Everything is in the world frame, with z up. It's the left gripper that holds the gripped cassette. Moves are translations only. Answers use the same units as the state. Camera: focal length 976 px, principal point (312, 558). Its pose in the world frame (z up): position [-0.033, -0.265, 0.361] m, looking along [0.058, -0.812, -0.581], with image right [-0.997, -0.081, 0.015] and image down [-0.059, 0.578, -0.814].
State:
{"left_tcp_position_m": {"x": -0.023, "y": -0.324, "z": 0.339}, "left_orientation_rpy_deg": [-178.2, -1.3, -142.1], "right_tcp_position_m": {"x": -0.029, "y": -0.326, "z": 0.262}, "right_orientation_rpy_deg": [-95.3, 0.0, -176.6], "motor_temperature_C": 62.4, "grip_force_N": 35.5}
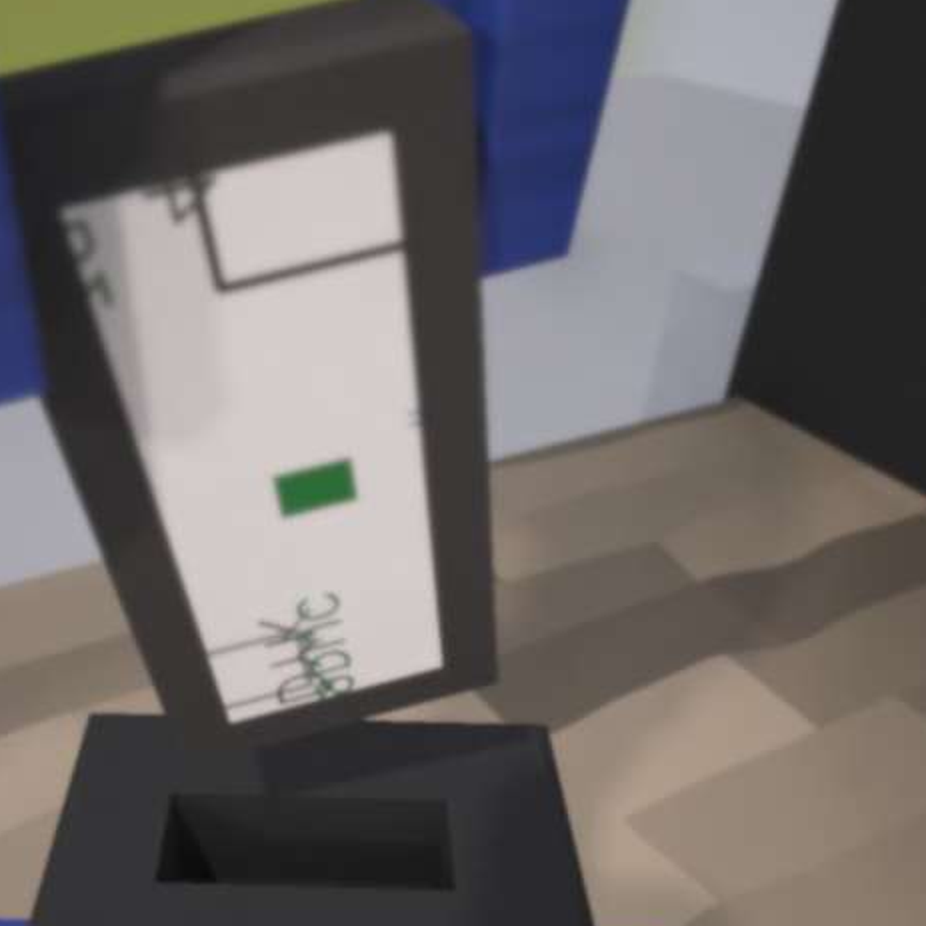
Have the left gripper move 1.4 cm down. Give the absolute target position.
{"x": -0.023, "y": -0.324, "z": 0.325}

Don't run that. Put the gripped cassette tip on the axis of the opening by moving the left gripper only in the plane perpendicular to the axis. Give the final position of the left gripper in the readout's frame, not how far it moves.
{"x": -0.021, "y": -0.323, "z": 0.339}
